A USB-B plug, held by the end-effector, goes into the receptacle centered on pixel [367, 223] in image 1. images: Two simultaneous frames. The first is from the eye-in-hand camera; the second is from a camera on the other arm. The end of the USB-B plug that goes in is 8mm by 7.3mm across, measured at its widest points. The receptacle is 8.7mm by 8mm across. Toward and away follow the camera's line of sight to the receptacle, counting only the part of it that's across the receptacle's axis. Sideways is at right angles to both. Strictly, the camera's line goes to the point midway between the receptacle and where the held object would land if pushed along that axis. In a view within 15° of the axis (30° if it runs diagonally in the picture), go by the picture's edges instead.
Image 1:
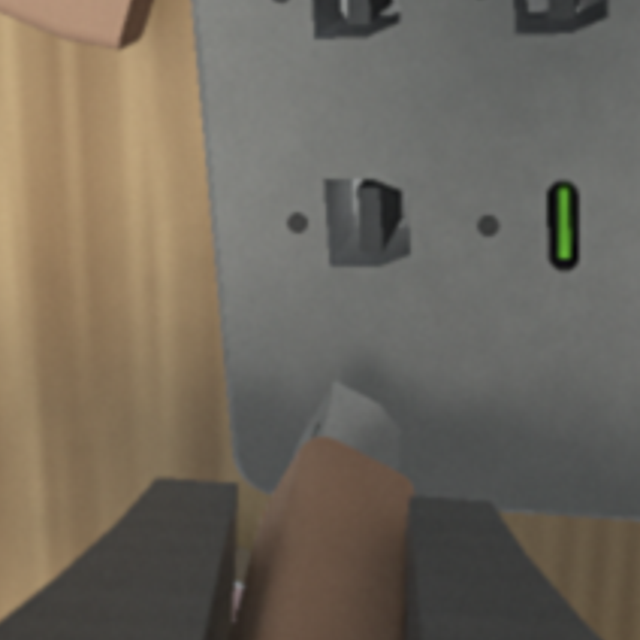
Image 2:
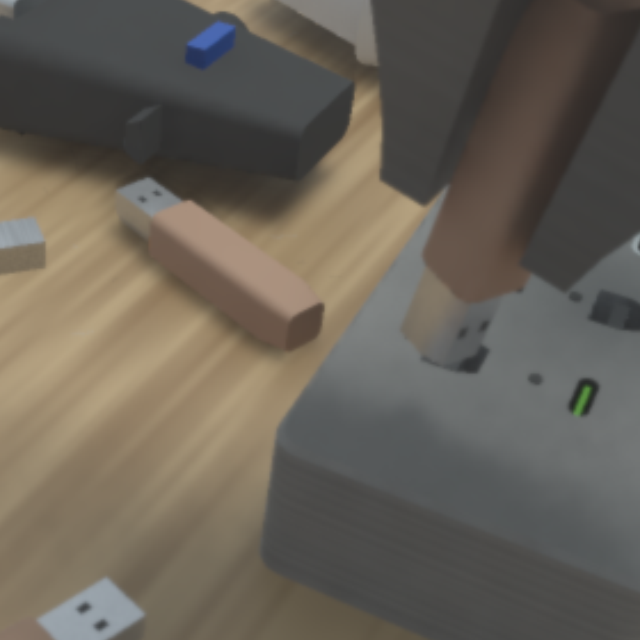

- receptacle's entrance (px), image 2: (456, 352)
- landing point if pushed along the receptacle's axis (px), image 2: (421, 416)
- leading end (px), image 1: (350, 433)
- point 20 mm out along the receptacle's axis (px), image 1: (316, 301)
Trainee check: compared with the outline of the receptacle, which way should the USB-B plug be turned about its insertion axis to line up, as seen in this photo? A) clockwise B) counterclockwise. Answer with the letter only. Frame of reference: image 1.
B
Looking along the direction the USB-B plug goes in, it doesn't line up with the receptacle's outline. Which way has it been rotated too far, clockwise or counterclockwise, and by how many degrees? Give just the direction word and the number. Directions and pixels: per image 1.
clockwise 31
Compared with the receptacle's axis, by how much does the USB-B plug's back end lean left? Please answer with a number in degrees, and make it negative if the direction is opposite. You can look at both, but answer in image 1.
-7
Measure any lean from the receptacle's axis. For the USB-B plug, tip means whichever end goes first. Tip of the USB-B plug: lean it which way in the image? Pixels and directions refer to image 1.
Right
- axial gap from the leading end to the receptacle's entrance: 12.8 mm
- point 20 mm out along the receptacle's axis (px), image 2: (487, 236)
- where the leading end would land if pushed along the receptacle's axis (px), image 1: (378, 373)
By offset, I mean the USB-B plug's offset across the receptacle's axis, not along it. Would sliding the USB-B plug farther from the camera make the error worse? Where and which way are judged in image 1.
Yes
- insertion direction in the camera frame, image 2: [-0.04, 0.74, 0.67]
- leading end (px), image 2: (440, 343)
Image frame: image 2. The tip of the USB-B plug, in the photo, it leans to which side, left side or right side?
left
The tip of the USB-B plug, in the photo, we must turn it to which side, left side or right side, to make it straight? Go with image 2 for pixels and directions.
right
